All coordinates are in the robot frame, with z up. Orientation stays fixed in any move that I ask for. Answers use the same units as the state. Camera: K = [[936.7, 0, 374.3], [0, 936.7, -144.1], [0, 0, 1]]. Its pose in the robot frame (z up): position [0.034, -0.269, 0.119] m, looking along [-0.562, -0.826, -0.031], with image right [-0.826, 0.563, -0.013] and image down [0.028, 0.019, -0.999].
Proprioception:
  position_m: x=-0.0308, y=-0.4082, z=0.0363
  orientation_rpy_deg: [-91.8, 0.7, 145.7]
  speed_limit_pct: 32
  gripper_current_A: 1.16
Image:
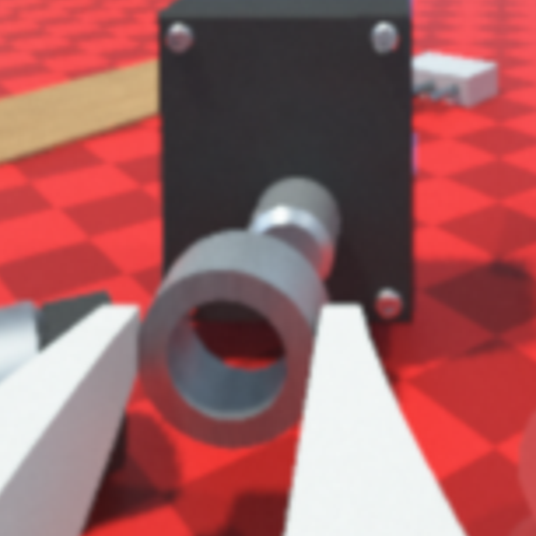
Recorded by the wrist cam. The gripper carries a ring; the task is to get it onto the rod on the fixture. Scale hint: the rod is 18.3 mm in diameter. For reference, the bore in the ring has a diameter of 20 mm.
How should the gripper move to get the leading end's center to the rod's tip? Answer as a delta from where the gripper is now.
x=-0.0175, y=-0.0172, z=-0.0012

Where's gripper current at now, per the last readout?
1.16 A
